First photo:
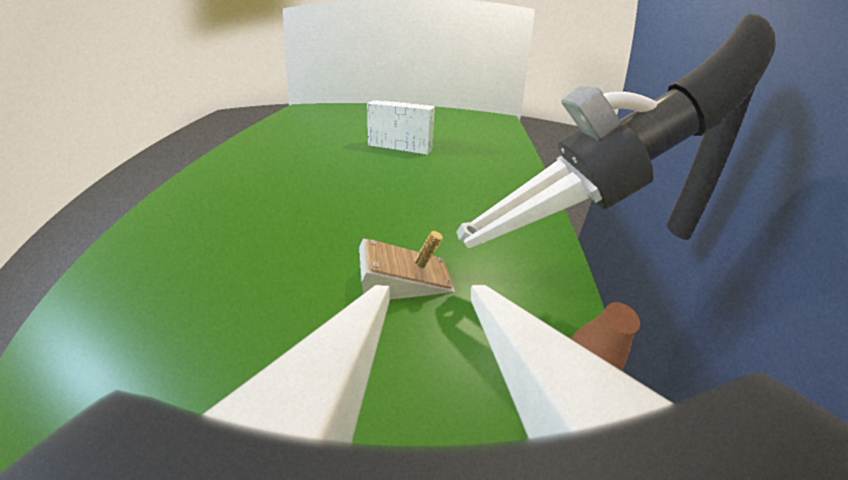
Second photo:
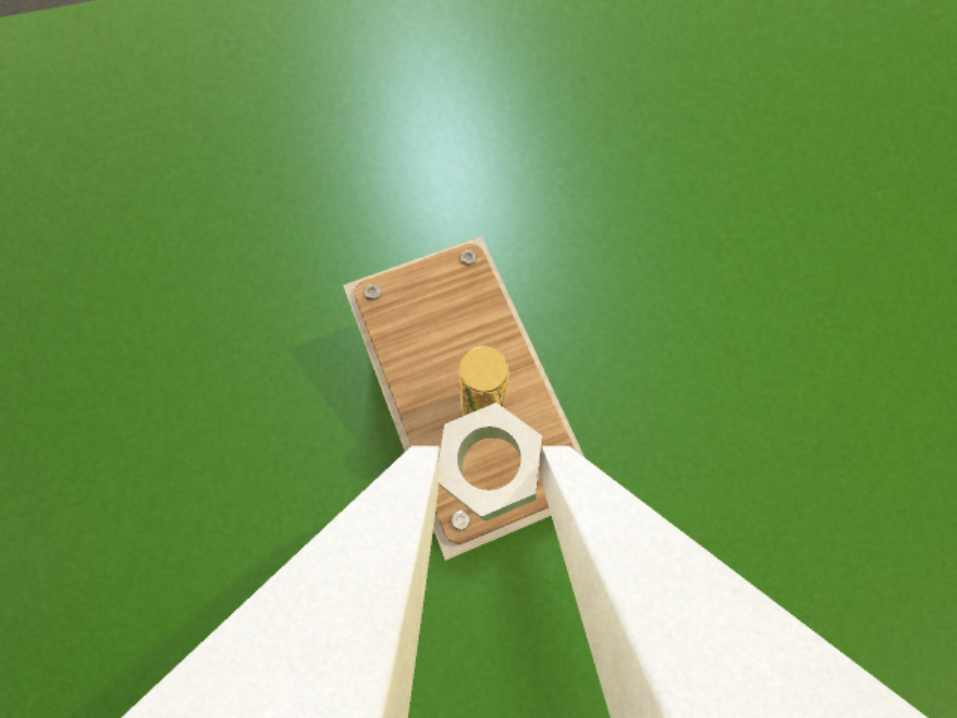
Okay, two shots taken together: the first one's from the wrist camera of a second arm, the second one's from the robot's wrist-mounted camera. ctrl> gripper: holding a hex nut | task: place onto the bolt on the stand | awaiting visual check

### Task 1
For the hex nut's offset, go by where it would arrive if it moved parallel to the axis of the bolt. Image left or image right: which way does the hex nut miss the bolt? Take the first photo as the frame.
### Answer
Image right

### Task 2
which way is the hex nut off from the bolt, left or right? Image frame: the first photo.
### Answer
right
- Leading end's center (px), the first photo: [466, 238]
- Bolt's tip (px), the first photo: [437, 235]
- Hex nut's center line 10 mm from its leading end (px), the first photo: [472, 230]
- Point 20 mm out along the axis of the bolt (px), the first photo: [447, 217]
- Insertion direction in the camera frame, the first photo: [-0.44, 0.76, 0.48]
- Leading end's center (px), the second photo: [492, 467]
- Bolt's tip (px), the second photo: [484, 368]
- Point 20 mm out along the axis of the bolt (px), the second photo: [485, 337]
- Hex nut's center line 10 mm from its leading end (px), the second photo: [489, 458]
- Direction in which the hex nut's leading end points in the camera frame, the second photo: [0.08, 0.34, 0.94]
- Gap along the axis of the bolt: 1.0 cm
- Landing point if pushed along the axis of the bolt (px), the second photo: [490, 474]
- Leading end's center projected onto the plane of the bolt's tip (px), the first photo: [461, 246]
